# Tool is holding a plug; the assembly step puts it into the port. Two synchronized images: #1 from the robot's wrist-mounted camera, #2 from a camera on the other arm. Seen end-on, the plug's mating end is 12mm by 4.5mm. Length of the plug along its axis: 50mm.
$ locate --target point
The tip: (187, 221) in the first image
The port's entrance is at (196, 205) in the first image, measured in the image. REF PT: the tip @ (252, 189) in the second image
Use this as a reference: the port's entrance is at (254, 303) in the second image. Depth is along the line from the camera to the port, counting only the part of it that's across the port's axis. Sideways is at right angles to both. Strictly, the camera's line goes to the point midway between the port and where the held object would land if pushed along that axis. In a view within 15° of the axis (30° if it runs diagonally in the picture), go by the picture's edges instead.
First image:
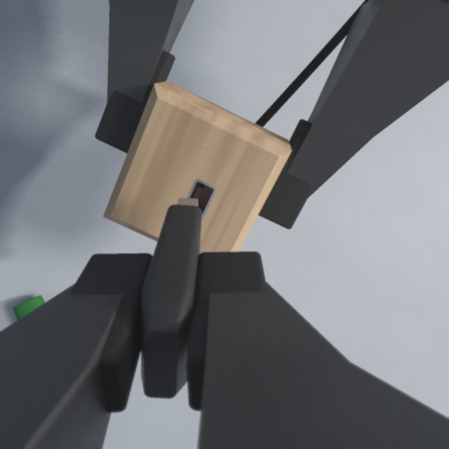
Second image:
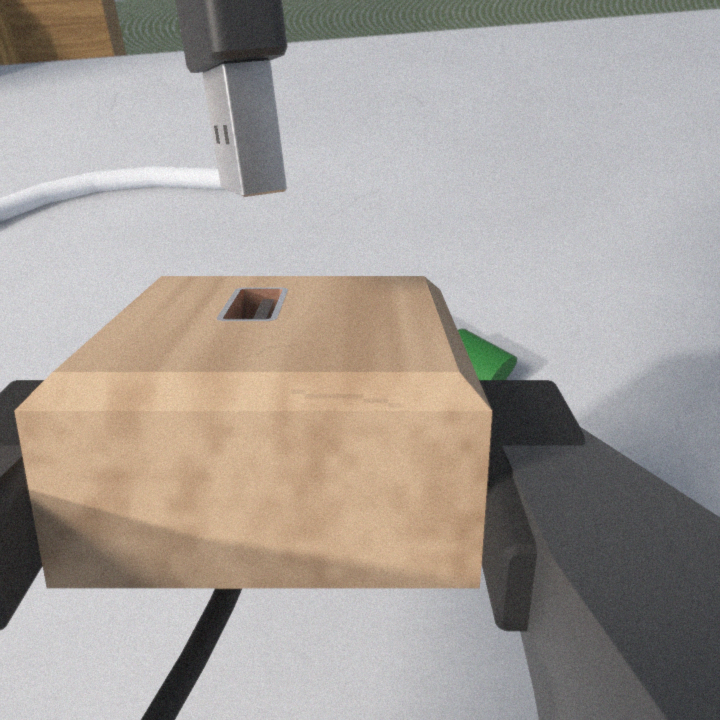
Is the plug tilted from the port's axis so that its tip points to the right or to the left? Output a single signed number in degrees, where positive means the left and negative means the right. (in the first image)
+6
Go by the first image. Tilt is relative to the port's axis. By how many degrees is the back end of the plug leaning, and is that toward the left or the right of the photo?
6°, toward the right.
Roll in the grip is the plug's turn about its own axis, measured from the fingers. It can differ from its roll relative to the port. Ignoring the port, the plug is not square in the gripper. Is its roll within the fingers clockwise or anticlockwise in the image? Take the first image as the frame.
Clockwise
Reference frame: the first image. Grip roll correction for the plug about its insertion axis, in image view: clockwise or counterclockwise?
counterclockwise
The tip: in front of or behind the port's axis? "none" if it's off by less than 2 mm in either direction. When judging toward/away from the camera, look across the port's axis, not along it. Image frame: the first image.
none
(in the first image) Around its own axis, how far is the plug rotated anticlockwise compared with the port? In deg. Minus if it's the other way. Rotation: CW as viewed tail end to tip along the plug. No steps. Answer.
+20
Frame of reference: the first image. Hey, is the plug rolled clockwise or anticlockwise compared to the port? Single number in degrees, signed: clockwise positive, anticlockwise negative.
-20
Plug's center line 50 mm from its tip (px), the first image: (161, 364)
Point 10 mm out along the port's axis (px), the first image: (190, 218)
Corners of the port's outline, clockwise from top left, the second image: (241, 289), (282, 289), (270, 319), (221, 319)
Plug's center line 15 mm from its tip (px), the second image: (228, 31)
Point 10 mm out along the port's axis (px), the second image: (249, 209)
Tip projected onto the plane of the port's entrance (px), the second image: (257, 302)
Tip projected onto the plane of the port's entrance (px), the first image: (194, 206)
